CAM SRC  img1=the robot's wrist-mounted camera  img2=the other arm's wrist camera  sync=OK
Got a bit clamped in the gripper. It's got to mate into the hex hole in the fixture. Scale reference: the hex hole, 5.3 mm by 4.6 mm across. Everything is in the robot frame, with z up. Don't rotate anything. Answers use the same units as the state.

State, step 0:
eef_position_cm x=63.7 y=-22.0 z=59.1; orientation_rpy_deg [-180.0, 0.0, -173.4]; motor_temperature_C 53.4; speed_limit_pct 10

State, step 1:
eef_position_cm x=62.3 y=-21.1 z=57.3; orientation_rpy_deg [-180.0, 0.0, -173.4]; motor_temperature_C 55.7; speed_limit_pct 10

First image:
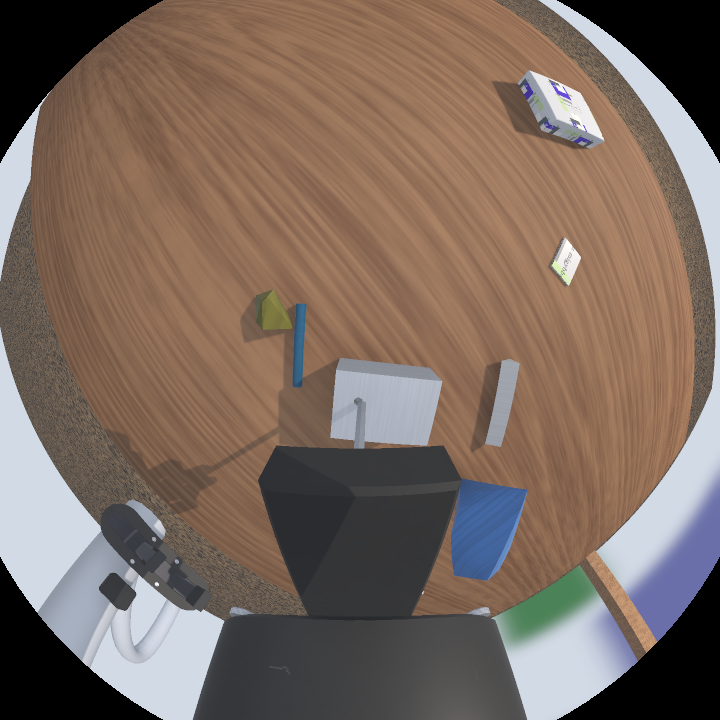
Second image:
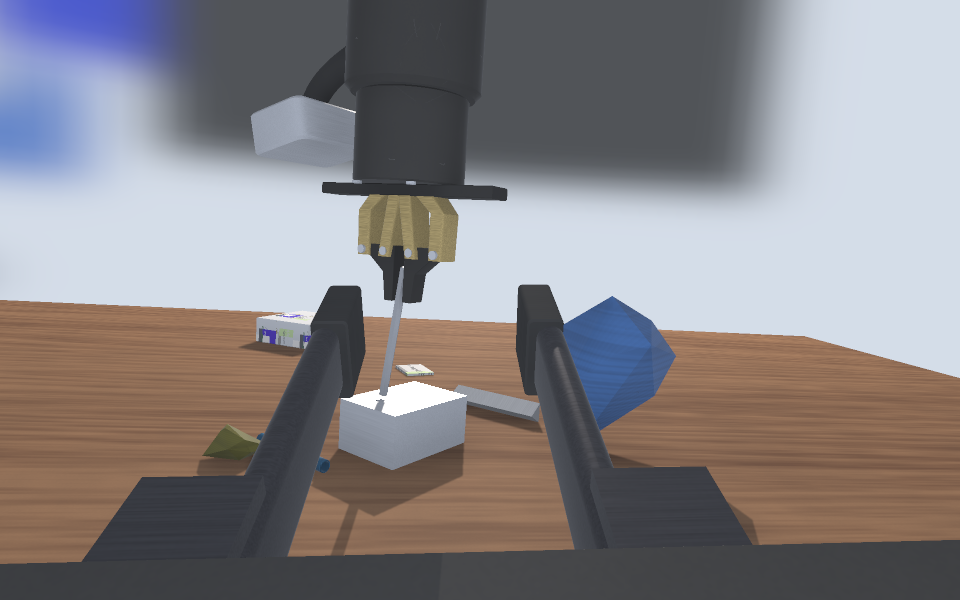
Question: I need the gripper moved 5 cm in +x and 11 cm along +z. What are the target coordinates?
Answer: x=67.3 y=-21.1 z=68.3

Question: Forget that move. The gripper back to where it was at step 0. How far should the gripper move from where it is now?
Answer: x=1.4 y=-0.9 z=1.8
